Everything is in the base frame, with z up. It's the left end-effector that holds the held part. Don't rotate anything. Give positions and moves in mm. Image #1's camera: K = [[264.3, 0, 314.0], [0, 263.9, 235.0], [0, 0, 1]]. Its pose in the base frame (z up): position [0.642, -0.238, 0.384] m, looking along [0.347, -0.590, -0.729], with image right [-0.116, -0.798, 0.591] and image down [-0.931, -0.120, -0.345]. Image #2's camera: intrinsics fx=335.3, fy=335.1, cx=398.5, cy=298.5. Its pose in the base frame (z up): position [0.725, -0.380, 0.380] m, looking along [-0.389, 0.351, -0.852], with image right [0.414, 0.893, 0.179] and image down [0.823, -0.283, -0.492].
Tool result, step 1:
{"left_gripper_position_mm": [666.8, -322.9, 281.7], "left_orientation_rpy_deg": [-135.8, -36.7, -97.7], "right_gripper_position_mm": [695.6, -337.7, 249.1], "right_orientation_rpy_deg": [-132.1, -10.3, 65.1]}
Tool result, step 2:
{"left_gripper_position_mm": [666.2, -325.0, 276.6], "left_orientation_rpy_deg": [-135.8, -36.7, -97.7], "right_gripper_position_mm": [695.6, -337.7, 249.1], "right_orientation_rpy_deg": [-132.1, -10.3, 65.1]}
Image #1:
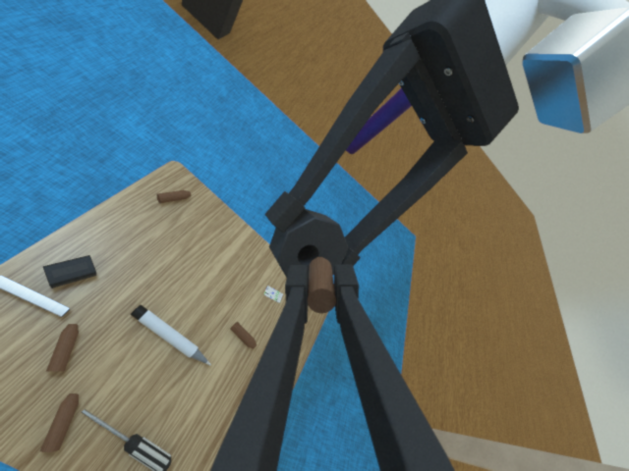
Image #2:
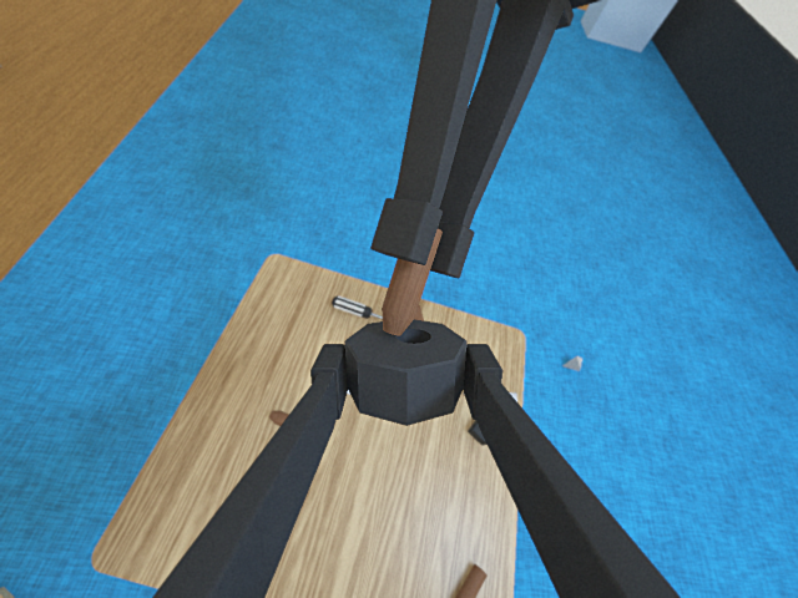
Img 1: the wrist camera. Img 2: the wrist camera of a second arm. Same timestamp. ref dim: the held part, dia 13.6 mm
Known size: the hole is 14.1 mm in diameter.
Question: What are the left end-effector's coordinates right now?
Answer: [666.2, -325.0, 276.6]
